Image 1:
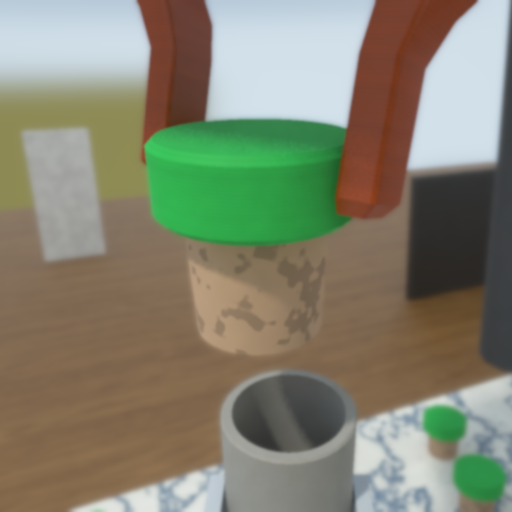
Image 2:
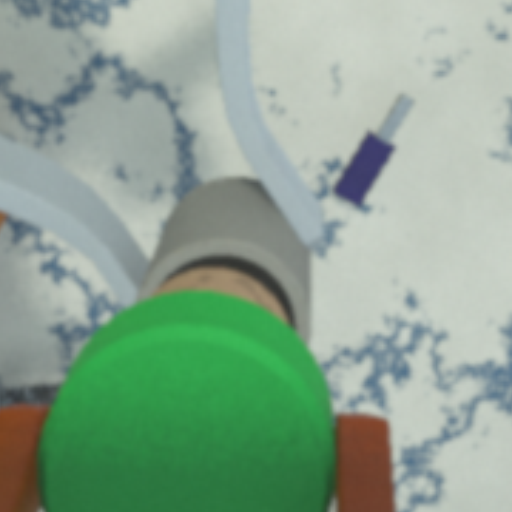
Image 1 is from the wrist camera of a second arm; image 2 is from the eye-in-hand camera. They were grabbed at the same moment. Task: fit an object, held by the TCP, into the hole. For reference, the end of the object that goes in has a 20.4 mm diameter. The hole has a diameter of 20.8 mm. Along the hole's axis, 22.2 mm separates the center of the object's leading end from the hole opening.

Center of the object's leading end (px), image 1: (259, 319)
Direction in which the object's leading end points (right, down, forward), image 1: [0.00, 0.92, 0.40]
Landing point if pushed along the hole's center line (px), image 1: (262, 431)
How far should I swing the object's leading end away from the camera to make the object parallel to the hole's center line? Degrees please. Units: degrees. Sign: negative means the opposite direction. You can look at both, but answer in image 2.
0
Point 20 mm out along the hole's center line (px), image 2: (207, 398)
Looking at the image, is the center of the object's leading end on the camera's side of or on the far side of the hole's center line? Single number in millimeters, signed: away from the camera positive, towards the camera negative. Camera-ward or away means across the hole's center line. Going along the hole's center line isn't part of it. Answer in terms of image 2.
-7.2
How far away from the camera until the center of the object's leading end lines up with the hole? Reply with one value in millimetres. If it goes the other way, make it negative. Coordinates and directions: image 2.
7.2
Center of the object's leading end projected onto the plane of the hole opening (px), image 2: (225, 277)
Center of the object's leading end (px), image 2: (211, 348)
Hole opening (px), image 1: (288, 409)
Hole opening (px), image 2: (220, 329)
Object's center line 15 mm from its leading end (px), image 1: (257, 228)
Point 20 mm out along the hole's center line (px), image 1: (288, 313)
